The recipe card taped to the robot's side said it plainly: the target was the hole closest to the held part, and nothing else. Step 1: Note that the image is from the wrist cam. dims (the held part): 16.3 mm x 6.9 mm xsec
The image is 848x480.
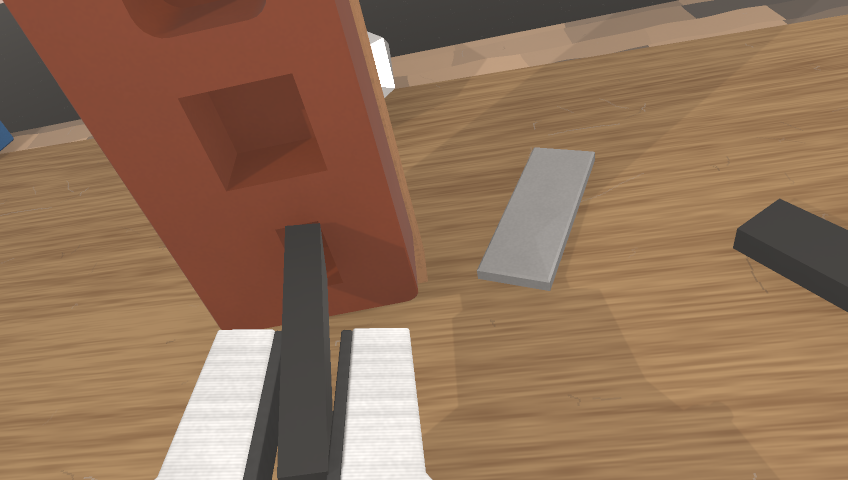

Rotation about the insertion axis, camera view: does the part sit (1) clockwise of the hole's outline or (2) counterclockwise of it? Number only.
1

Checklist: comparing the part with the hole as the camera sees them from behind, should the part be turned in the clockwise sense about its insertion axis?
No

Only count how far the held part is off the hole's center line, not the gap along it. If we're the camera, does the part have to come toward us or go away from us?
away from us

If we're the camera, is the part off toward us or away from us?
toward us

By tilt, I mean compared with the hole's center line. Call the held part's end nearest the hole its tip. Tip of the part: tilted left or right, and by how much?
Left by 4°

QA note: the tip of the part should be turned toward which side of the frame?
Right

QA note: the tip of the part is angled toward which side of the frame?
Left

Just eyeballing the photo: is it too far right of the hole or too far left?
It's too far left.

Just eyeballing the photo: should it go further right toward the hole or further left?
It should go further right.
